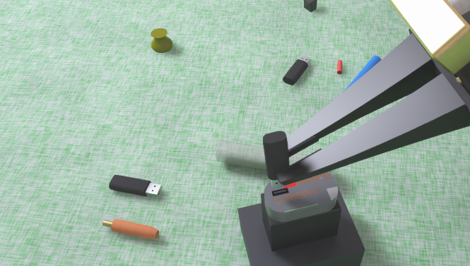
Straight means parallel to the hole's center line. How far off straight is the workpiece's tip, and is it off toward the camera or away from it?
5°, toward the camera
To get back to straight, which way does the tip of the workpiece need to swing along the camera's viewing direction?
Away from the camera
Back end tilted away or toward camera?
away
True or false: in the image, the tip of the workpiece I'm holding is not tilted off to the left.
True
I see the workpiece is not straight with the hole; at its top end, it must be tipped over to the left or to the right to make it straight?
It must be tipped to the right.
